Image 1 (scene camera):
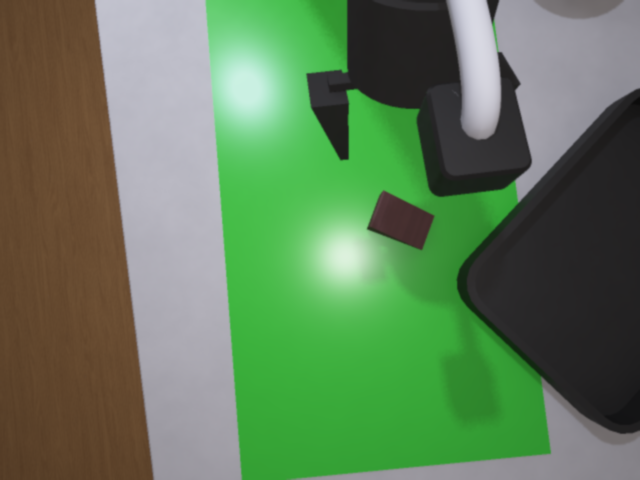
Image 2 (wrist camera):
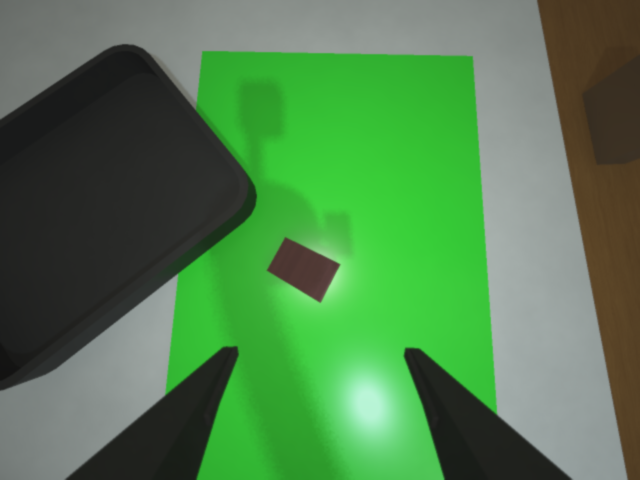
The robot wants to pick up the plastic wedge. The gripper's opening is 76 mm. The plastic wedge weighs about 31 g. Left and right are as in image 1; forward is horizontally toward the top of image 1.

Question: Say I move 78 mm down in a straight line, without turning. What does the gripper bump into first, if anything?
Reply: Nothing
